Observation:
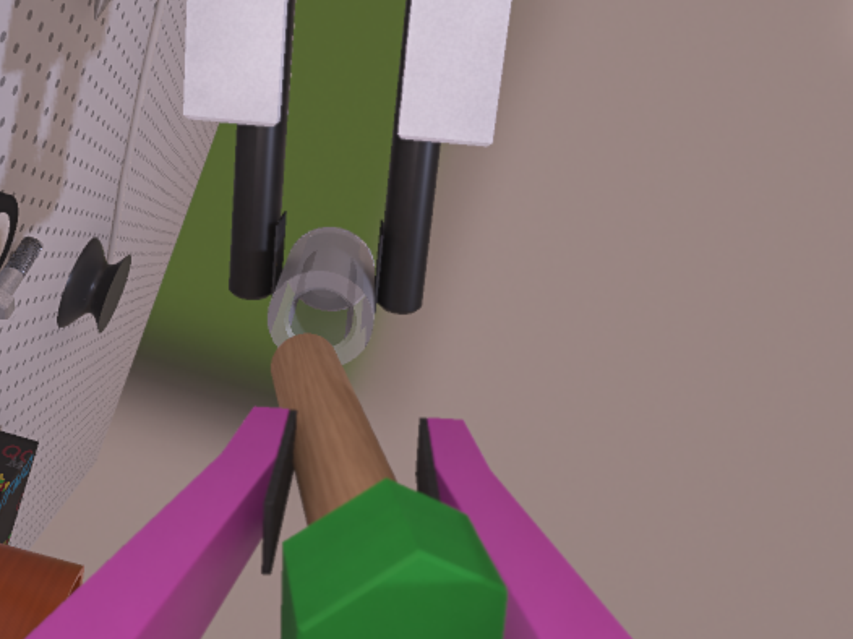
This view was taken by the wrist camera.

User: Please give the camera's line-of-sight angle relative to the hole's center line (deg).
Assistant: 26
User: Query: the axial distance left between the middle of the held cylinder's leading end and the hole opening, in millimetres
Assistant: 17
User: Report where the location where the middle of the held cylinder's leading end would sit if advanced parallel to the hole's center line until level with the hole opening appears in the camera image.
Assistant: [312, 330]
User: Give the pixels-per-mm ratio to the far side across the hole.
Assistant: 3.8
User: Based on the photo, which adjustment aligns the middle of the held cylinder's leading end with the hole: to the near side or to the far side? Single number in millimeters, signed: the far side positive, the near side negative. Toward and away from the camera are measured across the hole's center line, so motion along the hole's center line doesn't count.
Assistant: -3
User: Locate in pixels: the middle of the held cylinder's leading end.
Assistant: [304, 365]
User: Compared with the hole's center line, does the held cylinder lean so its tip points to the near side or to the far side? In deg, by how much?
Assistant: 7° to the far side
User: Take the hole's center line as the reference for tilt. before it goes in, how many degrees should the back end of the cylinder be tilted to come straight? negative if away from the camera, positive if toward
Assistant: -7°
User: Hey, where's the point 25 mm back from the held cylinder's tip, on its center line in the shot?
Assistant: [325, 423]
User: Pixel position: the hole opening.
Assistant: [320, 320]
